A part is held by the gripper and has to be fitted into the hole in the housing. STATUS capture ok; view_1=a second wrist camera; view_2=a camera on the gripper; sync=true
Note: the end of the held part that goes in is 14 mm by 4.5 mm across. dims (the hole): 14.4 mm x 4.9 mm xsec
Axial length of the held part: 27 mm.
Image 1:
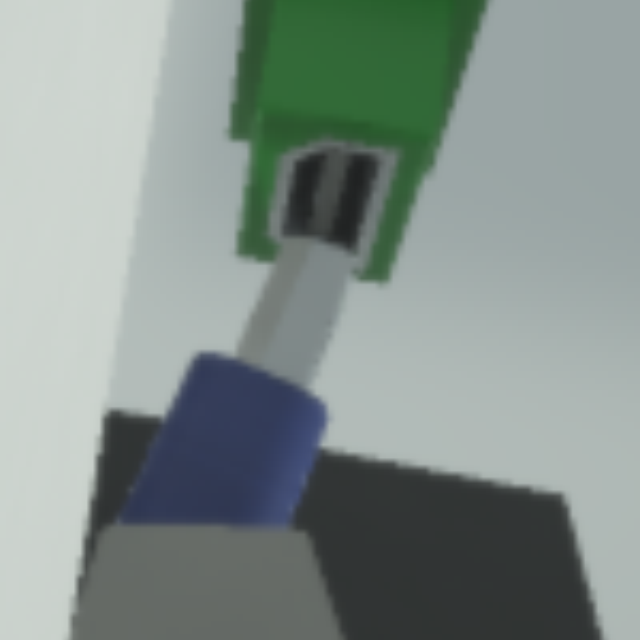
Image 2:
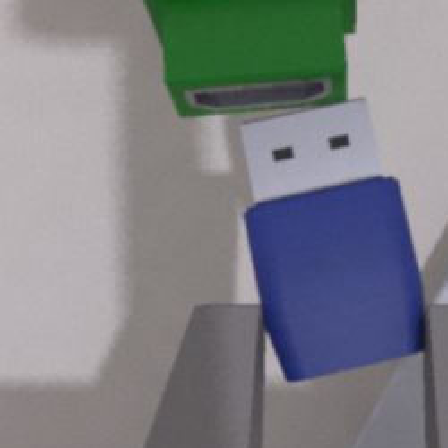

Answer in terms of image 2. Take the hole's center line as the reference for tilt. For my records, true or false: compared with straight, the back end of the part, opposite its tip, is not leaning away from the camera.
False
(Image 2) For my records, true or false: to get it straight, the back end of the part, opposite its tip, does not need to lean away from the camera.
True
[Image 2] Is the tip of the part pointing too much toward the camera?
Yes
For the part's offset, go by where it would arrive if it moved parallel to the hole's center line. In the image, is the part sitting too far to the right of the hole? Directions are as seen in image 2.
Yes
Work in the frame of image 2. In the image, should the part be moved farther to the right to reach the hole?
No
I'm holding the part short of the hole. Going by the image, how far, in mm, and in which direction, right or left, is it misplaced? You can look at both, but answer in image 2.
4.6 mm, right
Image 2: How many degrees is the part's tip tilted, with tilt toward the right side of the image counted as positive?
-8°
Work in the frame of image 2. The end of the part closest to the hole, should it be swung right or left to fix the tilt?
It should be swung right.
